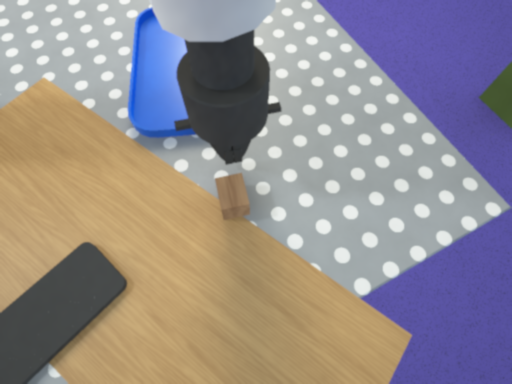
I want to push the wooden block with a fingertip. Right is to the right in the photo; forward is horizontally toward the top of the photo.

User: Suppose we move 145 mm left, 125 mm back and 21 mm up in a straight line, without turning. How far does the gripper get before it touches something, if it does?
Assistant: All the way
